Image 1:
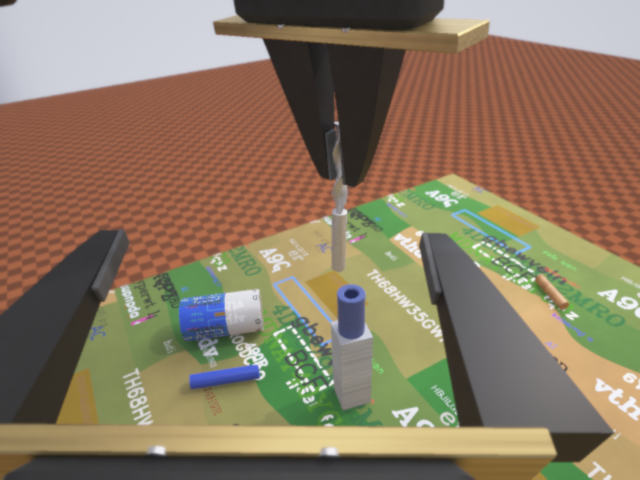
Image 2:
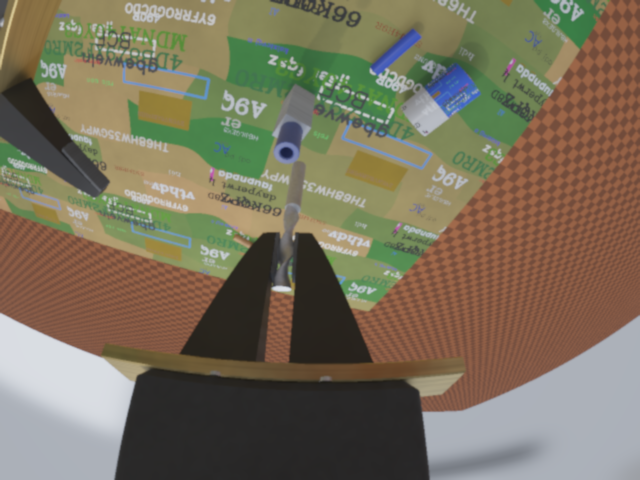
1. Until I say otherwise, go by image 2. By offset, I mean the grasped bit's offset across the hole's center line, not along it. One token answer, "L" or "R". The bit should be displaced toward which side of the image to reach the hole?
L
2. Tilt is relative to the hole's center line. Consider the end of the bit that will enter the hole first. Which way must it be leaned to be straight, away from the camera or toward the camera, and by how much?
Away from the camera, 2.5°
